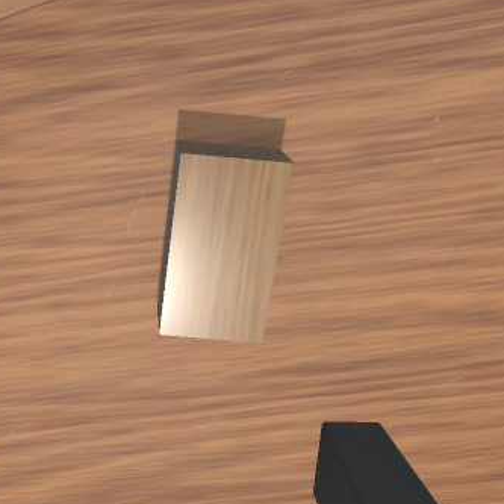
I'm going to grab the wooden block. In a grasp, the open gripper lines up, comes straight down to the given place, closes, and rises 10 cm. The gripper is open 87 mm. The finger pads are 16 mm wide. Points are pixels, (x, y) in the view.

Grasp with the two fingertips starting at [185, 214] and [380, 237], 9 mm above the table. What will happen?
A finger hits the wooden block on the way in.
